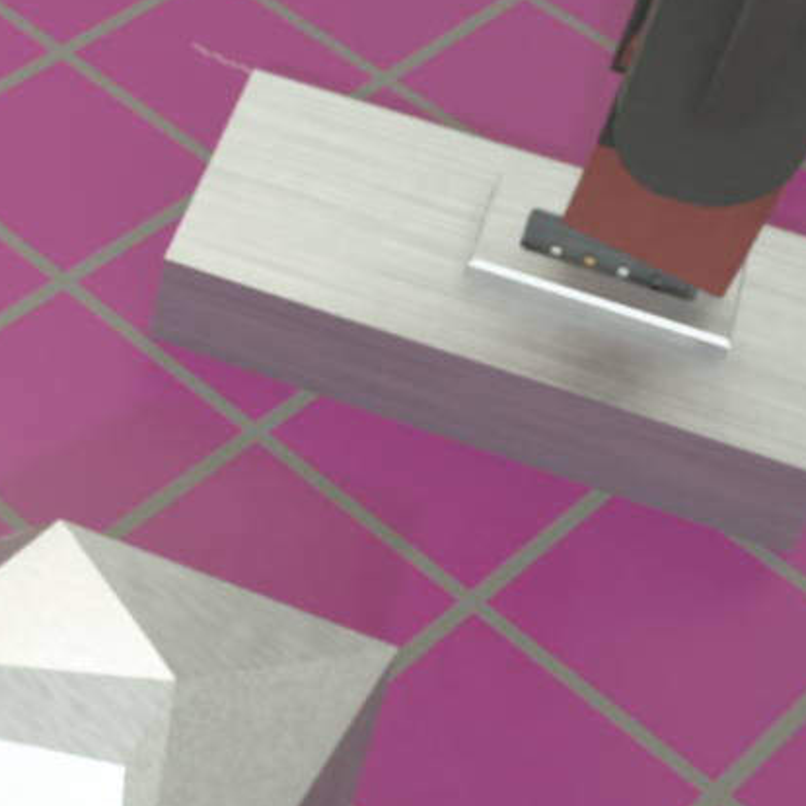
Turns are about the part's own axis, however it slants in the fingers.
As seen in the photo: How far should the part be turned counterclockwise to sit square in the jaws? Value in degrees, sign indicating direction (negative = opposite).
15.9

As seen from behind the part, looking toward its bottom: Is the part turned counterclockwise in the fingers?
no

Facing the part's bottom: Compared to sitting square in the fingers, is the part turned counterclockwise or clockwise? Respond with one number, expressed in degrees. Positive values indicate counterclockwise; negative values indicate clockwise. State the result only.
15.9

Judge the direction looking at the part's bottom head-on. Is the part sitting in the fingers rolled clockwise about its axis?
no
